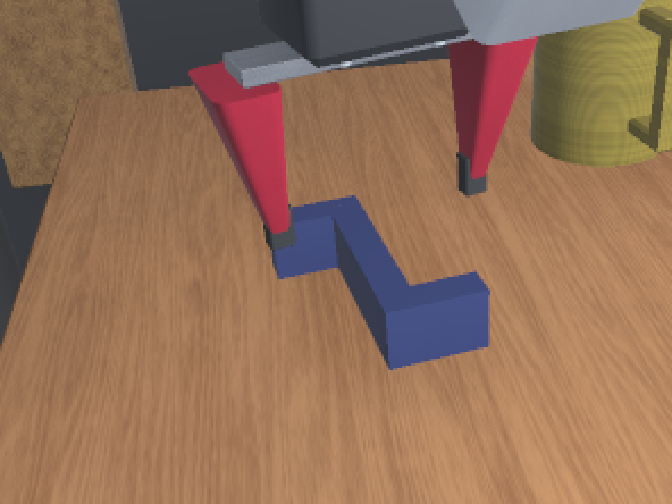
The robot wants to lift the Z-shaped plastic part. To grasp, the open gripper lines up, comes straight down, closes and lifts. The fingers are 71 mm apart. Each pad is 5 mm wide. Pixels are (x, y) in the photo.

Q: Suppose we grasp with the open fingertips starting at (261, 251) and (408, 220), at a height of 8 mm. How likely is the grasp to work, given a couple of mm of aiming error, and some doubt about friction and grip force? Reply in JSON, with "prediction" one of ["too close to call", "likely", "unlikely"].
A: {"prediction": "too close to call"}
